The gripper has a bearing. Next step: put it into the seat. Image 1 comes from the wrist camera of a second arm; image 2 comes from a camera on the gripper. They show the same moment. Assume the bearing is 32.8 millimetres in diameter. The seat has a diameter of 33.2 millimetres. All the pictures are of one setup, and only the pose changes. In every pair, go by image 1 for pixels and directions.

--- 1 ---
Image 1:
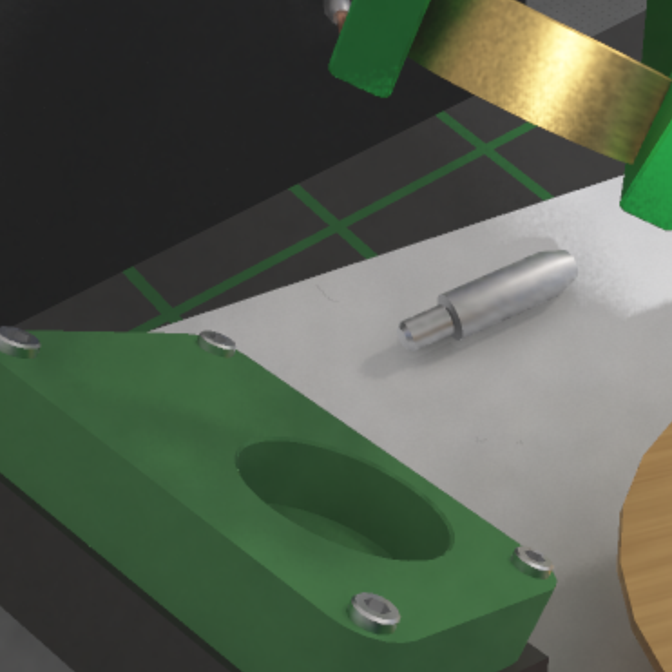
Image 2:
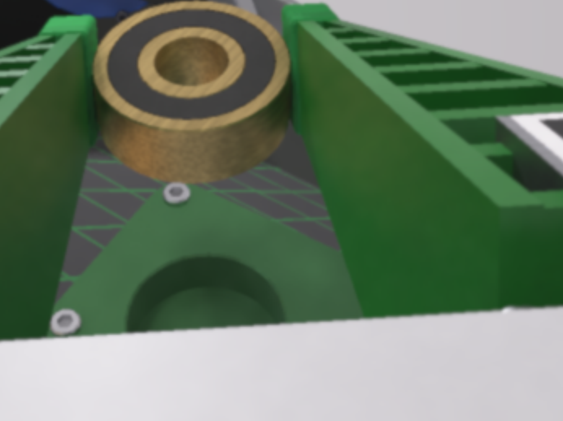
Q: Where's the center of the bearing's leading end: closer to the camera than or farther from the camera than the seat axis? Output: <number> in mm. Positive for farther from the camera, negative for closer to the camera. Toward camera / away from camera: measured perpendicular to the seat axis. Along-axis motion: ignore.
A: 0

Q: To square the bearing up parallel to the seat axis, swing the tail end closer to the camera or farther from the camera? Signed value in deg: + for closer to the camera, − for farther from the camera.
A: 0

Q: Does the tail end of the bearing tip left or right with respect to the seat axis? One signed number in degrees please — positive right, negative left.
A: 0

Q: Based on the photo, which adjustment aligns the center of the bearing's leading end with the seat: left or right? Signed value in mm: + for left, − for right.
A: 0

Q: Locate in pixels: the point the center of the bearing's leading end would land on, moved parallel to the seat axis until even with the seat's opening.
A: (347, 495)

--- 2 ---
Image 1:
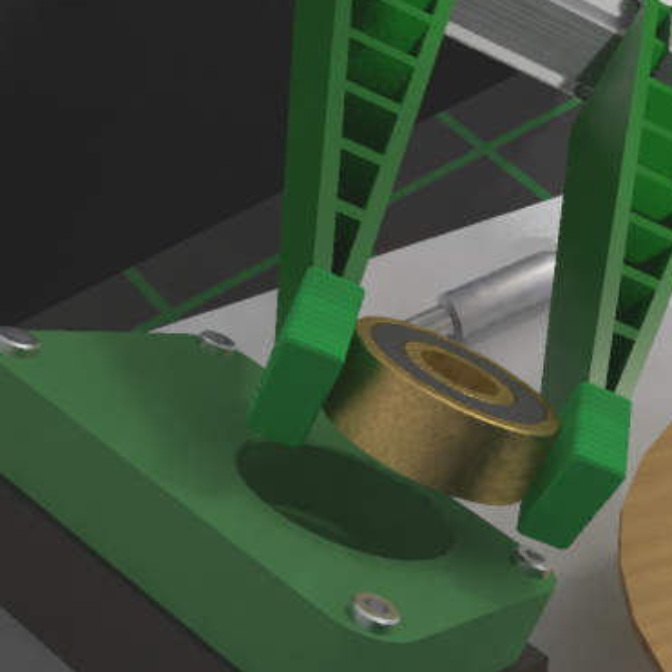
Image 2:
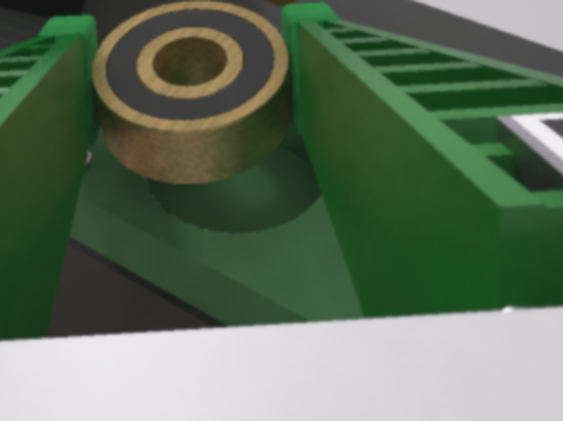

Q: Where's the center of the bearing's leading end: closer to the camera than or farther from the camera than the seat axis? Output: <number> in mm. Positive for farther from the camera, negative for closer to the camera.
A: 1

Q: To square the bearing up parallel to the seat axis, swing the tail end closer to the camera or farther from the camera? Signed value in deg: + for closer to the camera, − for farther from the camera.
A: 0

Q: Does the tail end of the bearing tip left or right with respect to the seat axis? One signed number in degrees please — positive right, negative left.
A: 2

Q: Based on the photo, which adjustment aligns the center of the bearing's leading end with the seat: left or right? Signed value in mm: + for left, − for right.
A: 7

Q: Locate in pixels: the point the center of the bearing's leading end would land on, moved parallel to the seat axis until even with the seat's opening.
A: (391, 512)

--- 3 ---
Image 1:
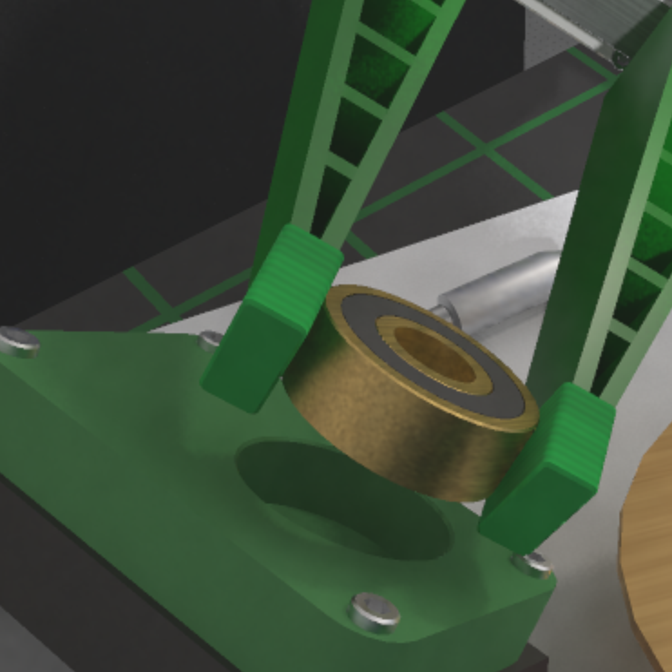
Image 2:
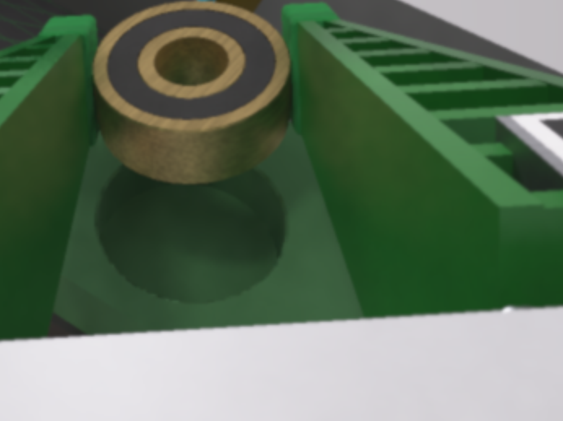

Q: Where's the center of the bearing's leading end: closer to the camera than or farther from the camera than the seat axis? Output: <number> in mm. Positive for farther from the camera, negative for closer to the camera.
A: -10

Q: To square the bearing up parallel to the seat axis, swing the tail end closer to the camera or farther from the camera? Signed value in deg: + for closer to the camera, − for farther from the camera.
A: -3

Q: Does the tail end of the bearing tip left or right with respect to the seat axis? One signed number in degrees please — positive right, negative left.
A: 7

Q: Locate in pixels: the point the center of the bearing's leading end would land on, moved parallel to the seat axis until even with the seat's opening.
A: (346, 525)
